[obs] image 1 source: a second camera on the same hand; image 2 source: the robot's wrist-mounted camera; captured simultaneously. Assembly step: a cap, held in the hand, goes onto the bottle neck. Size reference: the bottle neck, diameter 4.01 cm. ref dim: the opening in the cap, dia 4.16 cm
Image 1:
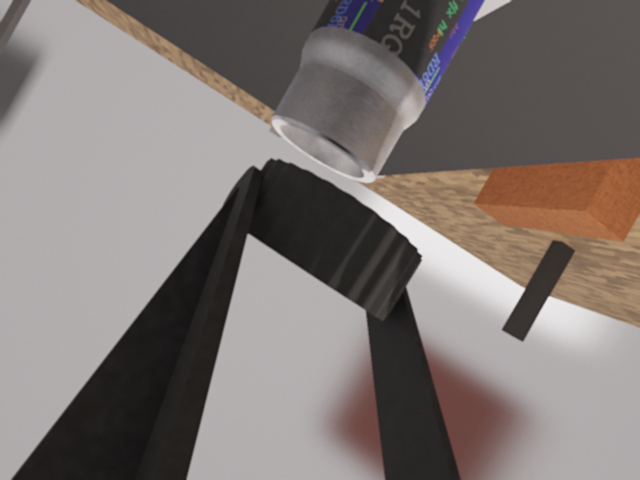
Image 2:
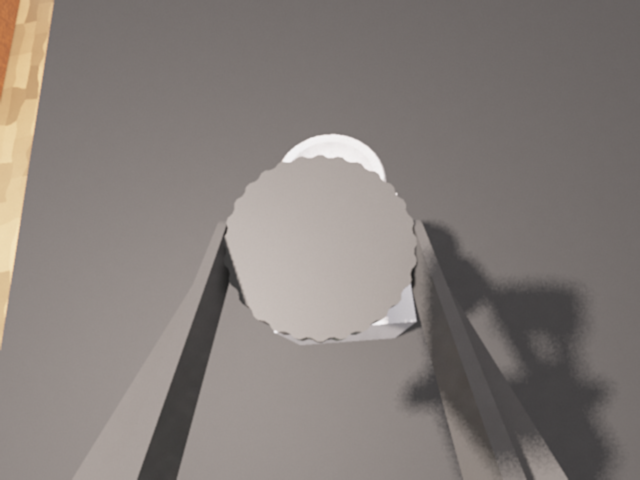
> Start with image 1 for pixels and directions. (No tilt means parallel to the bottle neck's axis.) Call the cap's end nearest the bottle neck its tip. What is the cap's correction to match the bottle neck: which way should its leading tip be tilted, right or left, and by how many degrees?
Left, 4 degrees

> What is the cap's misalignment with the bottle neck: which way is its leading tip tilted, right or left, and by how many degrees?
Right, 4 degrees

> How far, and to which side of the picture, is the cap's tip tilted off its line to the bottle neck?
4° to the right

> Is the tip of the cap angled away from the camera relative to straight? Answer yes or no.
yes

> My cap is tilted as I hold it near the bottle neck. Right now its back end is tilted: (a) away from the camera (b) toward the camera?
b

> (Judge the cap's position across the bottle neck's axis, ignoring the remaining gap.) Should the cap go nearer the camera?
No

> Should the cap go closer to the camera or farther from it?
Farther

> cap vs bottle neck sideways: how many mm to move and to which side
14 mm, left

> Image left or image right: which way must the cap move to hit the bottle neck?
Image left

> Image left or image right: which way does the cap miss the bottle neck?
Image right
